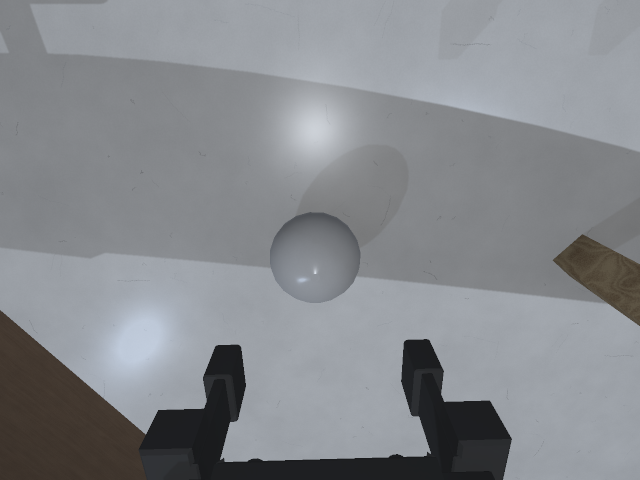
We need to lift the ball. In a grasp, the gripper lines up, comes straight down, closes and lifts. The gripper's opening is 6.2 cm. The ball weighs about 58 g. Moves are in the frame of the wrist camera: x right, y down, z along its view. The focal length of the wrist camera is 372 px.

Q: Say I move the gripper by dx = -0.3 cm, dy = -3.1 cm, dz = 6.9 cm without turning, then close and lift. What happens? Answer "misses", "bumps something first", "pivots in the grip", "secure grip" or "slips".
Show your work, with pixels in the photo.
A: Open fingertips: (262, 271) and (369, 268)
Their height above the table: 5.0 cm
Way in: clear.
The fingers overlap it by 0.7 cm from their tips.
They meet a corner or a slope.
That's too steep for friction to hold.
Answer: slips

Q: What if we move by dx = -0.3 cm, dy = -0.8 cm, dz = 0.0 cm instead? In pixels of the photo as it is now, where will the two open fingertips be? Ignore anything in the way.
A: (236, 344) and (394, 340)

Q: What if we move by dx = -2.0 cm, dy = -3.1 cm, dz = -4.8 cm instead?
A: (132, 308) and (367, 302)

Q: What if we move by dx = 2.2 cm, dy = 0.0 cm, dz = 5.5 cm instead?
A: (305, 331) and (419, 328)
